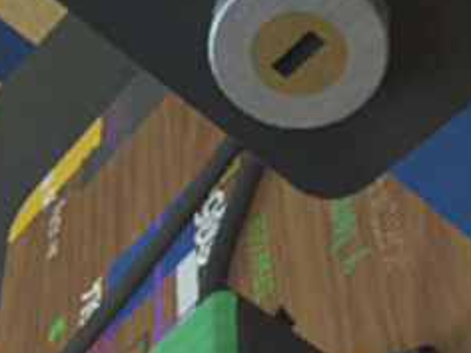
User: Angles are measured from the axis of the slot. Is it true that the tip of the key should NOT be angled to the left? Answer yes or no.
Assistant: no
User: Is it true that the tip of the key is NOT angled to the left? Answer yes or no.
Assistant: yes
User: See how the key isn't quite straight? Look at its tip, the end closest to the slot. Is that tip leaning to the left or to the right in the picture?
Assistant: Right
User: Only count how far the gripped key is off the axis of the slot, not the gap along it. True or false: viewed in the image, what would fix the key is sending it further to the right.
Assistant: False
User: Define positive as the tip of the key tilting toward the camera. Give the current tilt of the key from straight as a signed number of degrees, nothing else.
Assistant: -14
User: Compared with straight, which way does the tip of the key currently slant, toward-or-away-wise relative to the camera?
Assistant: Away from the camera
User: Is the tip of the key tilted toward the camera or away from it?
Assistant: away
